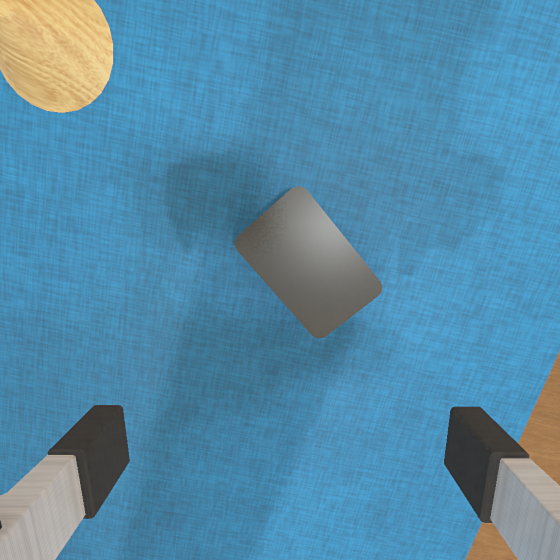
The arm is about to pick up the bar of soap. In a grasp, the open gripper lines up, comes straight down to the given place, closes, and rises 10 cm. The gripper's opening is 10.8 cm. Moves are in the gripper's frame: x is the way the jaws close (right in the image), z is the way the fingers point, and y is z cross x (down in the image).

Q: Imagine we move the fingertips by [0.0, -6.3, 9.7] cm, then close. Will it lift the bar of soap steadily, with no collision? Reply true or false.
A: true

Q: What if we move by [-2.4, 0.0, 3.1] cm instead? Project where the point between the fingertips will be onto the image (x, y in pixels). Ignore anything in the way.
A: [231, 384]

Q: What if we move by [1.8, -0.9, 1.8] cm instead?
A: [331, 382]

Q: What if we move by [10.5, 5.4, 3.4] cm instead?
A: [504, 483]

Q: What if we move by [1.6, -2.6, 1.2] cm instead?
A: [328, 348]
